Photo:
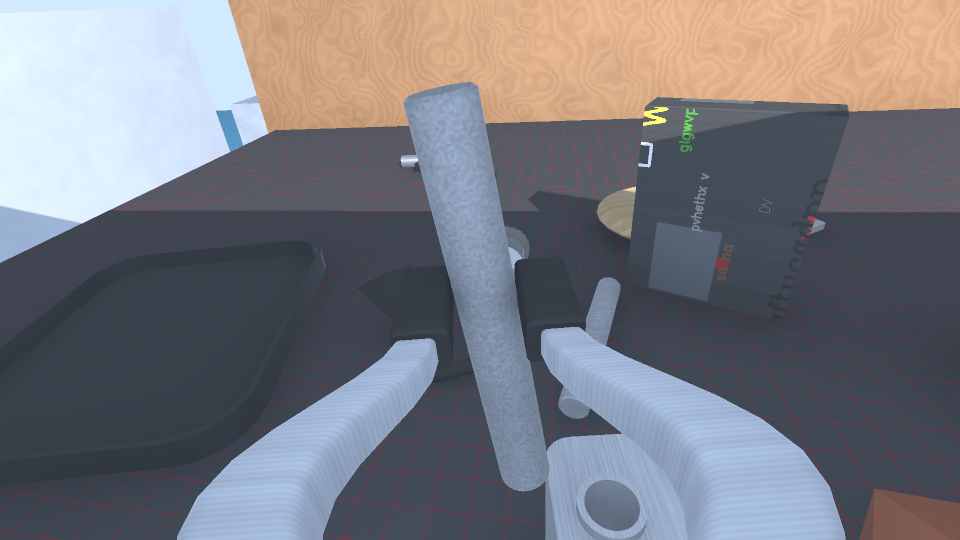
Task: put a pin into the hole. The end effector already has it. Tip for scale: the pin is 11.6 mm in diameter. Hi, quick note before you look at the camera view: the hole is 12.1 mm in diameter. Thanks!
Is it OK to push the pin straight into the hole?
Not yet. Tilt the pin's tail end 8° right, pivoting on its tip. Move the pin 19.9 mm right and 3.4 mm closer to the camera. Then slide it straight in.
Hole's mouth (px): [611, 504]
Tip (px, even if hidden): [525, 470]
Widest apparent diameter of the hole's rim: 59 px
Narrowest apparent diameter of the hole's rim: 47 px
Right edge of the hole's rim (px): [639, 508]
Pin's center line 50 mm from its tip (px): [485, 294]
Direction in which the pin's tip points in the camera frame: [0.20, 0.87, 0.46]
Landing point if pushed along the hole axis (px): [525, 478]
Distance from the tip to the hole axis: 20.2 mm
